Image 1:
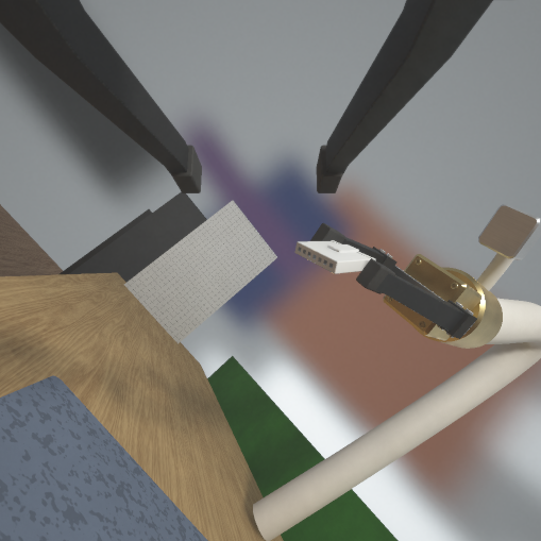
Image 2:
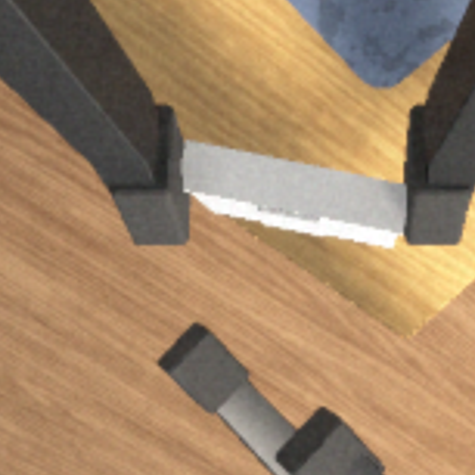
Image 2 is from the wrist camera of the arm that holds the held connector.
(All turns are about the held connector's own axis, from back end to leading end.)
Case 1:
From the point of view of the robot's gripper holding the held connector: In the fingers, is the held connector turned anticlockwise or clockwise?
Clockwise
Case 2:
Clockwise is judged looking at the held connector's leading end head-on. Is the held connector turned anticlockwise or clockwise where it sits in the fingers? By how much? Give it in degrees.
Anticlockwise, 11.3°
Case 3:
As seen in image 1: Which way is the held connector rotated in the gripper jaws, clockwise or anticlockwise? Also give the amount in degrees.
Anticlockwise, 11.3°
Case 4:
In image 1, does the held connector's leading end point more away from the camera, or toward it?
Toward
